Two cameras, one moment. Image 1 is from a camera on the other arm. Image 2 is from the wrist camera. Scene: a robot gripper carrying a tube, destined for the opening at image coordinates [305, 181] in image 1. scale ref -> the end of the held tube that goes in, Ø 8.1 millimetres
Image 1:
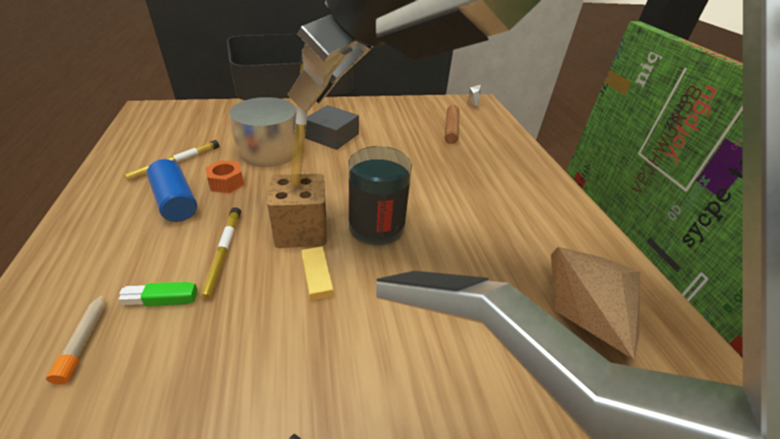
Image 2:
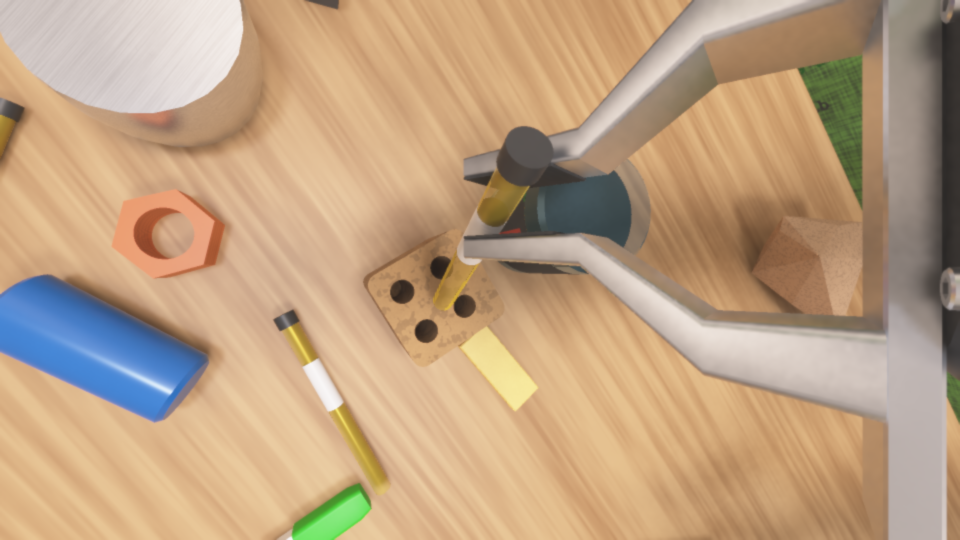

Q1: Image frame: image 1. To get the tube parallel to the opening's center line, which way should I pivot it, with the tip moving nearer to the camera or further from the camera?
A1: further
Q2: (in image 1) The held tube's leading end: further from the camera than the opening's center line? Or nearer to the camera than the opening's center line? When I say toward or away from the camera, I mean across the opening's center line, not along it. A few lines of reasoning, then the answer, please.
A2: Image 1: tip at (295, 183), opening at (305, 181)
Image 2: tip at (442, 301), opening at (441, 267)
Let g be the gap along the axis, d the offset away from image 1's camera, and s the offset to the right in image 1
s ≈ -8.8 mm
In image 1 it looks -1.4 mm out along the axis: 0.82 g + 0.57 d + 0.01 s = -1.4
In image 2 it looks 13.5 mm across the axis (down is positive): -0.82 d - 0.57 s = 13.5
Solving: g = 5.6 mm, d = -10.3 mm
So: nearer
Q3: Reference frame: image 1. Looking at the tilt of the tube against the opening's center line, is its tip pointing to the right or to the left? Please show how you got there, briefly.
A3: Tip at (295, 183)
50 mm back along its center line: (301, 122)
If it were straight, that would be at (289, 128)
The difference has a component of 12.5 px to the right
At about 1.35 px/mm, that's 12.5 / 1.35 = 9.3 mm
Its back end leans asin(9.3 / 50) = 11° that way, so its tip points to the left
So: left
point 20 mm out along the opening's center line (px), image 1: (304, 161)
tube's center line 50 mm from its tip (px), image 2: (471, 250)
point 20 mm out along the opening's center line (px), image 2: (453, 267)
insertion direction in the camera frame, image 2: [-0.30, 0.00, 0.95]
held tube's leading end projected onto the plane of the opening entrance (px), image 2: (439, 300)
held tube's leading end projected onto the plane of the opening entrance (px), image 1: (296, 189)
